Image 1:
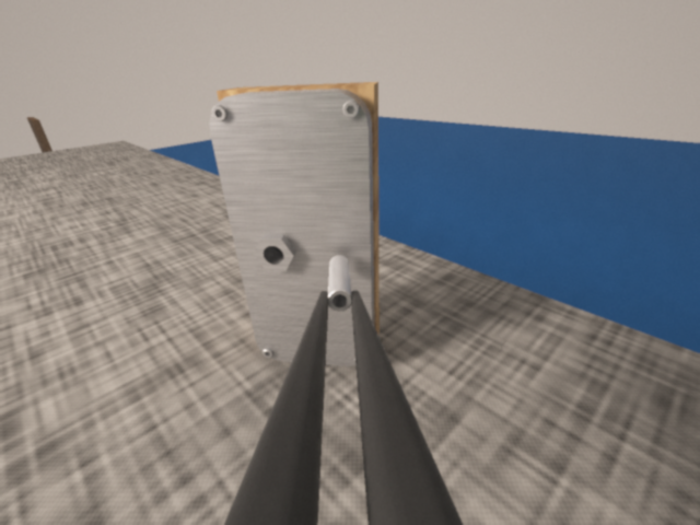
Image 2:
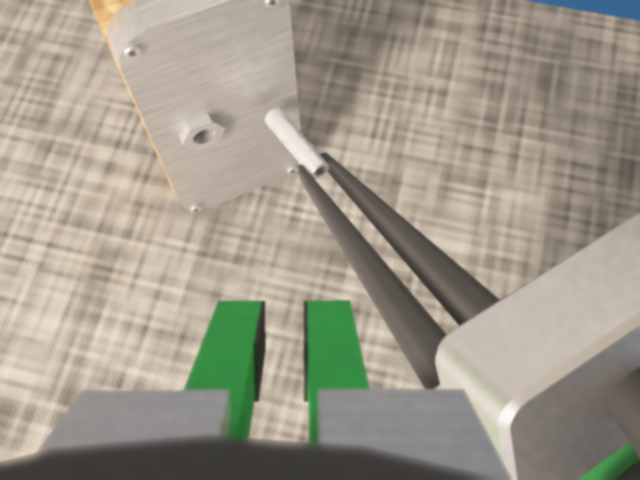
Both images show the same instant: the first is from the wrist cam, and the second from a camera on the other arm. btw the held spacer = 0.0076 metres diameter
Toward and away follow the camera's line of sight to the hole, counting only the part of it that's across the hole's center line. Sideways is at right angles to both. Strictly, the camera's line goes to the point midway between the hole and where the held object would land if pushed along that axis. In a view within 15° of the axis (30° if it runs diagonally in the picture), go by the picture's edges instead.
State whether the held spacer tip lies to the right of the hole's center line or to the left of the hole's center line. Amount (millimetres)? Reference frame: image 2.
26.4 mm right
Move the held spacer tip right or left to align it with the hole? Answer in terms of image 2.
left
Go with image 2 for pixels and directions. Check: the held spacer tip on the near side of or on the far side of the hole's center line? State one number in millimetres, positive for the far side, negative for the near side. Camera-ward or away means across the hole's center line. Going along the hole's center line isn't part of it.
5.6
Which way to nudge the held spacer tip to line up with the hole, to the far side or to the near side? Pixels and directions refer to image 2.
near side
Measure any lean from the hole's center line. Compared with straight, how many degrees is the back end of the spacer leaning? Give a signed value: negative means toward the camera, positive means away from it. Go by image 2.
-7°
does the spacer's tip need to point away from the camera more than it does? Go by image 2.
no
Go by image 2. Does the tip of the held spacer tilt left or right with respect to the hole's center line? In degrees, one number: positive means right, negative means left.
-11
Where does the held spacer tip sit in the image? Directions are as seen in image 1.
x=339, y=264
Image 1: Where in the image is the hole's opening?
x=273, y=255
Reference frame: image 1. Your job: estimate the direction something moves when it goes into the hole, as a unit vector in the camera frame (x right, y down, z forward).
[0.14, -0.48, 0.86]
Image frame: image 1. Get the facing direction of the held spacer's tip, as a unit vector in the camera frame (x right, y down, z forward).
[-0.03, -0.36, 0.93]
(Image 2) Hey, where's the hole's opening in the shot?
x=204, y=136
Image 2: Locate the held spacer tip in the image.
x=273, y=116
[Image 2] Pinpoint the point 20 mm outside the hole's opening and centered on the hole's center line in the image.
x=223, y=180
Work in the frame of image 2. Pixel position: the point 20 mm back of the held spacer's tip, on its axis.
x=302, y=150
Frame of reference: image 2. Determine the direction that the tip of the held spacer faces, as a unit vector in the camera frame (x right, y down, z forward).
[-0.56, -0.69, 0.46]
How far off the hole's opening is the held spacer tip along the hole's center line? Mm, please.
1.0 mm
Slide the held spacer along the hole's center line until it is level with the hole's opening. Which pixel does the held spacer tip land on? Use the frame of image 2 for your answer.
x=272, y=114
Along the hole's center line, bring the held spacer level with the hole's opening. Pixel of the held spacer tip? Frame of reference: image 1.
x=339, y=263
